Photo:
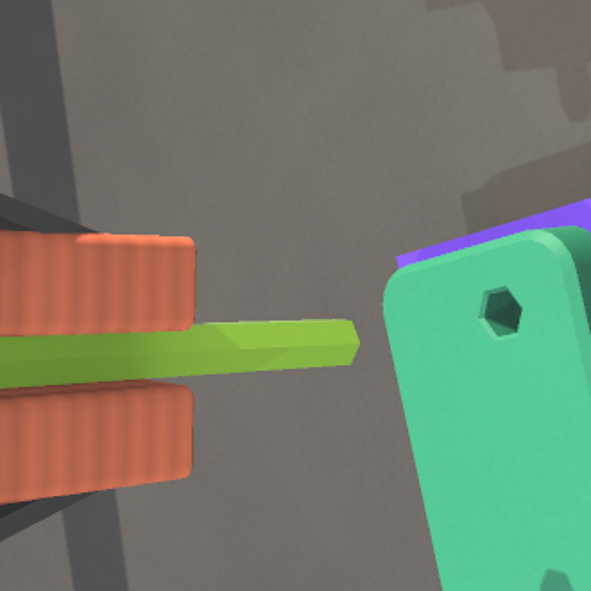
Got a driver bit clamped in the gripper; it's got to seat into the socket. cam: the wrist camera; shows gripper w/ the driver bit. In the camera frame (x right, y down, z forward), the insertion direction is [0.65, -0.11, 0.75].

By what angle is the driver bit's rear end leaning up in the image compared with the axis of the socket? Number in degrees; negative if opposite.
6
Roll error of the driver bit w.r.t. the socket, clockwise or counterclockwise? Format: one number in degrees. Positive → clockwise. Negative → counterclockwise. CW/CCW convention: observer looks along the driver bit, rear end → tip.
13
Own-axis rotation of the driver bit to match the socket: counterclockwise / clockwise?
counterclockwise
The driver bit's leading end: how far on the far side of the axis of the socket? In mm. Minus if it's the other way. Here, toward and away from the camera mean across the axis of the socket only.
0
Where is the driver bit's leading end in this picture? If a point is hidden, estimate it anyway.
[344, 341]
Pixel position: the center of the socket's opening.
[500, 313]
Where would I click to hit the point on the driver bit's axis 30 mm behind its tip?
[37, 356]
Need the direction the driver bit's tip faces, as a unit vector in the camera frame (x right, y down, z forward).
[0.67, -0.01, 0.75]
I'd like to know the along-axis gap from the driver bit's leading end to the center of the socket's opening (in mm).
23 mm
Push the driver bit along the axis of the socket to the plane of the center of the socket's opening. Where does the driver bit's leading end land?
[499, 312]
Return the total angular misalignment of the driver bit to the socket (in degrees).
6 deg
